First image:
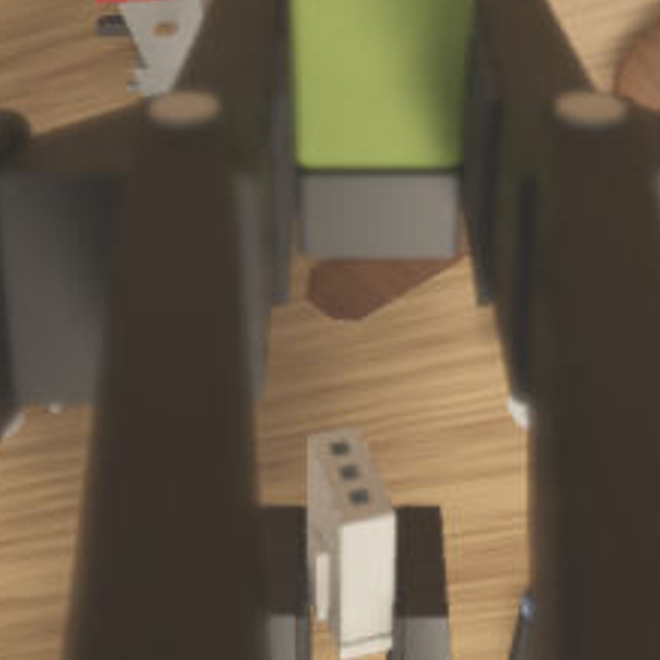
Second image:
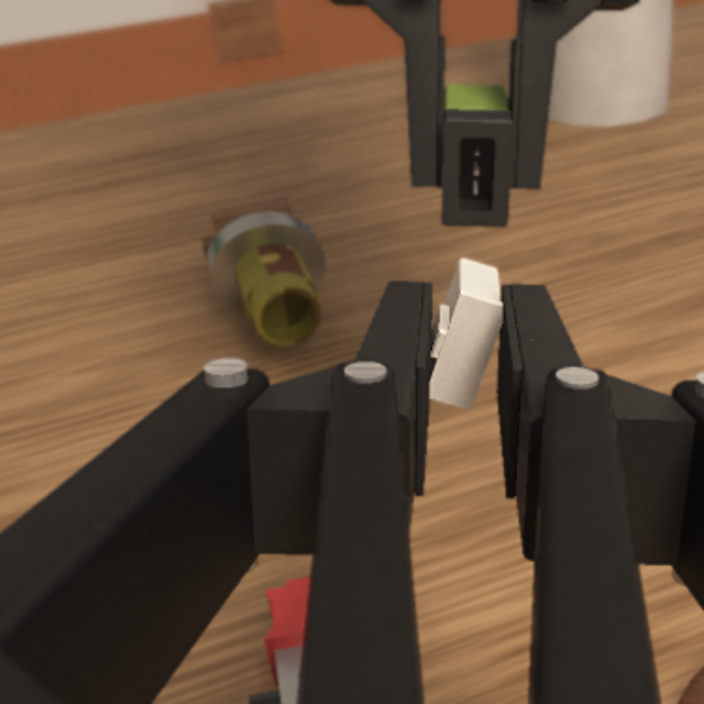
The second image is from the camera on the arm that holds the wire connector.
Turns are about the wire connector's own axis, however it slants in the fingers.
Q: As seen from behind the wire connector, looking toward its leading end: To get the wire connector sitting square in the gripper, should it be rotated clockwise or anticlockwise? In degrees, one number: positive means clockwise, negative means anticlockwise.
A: -17

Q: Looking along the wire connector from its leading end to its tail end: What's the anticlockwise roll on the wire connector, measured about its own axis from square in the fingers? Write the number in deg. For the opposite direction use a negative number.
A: 17
